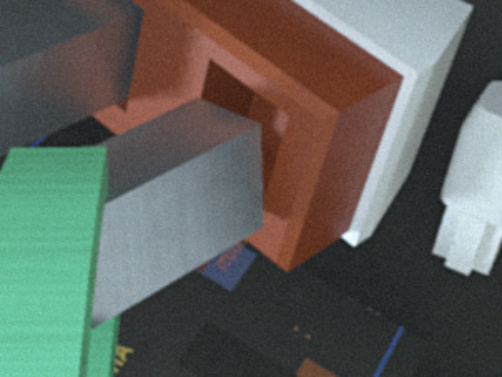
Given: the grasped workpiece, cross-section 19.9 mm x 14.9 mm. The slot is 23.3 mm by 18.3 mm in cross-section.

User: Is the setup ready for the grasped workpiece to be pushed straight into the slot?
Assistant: No. Swing the grasped workpiece's rear end 2° to the near side, pivoting on its tip. Turn it 17° clockwise, as seen from its rear end. Move the grasped workpiece 3.1 mm toward the top of the picture. Then push it straight in.
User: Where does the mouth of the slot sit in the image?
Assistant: (234, 139)
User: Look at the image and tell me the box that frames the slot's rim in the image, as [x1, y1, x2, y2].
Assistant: [185, 57, 288, 218]
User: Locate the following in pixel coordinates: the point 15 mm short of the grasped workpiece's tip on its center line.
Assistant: (166, 196)
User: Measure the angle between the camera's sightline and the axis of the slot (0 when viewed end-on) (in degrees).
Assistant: 50
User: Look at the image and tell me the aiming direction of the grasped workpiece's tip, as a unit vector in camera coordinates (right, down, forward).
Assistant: [0.69, -0.39, 0.62]
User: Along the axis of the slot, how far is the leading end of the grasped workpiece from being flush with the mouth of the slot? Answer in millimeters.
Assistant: 3.2 mm
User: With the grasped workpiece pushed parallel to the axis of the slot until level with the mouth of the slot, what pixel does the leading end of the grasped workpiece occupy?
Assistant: (243, 155)
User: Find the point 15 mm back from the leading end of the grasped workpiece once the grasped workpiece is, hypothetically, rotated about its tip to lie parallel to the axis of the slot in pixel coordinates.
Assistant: (168, 196)
